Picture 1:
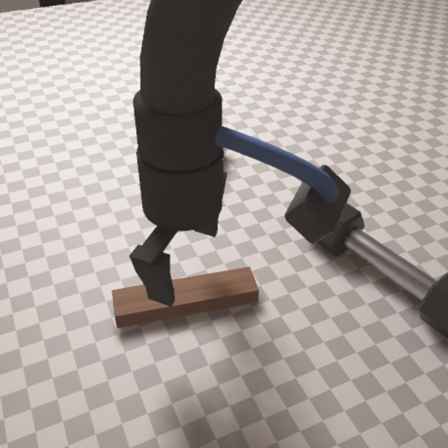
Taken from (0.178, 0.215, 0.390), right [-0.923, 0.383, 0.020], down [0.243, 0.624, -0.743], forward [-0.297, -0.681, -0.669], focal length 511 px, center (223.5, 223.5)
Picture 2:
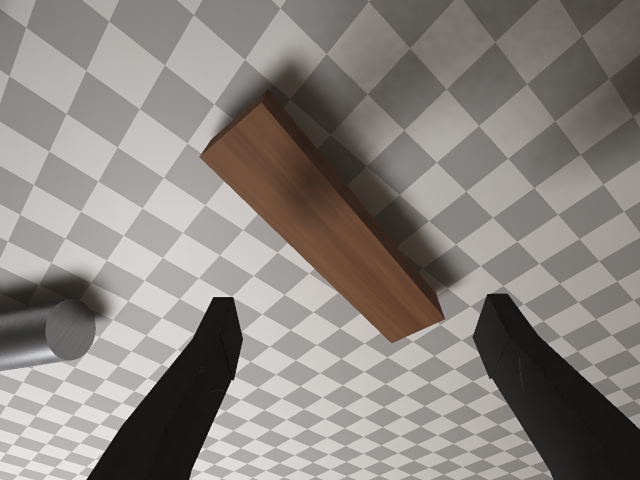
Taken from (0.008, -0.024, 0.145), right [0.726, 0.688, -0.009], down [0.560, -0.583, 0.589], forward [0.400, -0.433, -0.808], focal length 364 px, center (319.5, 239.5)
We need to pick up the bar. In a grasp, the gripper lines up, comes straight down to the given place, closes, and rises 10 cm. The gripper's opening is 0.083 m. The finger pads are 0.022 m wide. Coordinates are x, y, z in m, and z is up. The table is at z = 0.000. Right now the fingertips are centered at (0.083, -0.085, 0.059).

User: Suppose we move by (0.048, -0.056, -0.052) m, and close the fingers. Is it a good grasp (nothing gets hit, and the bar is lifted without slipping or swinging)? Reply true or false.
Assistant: false

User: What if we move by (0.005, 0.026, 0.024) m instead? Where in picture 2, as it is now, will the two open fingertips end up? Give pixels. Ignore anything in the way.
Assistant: (292, 349) and (606, 346)

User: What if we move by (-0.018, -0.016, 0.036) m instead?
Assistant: (123, 421) and (435, 419)
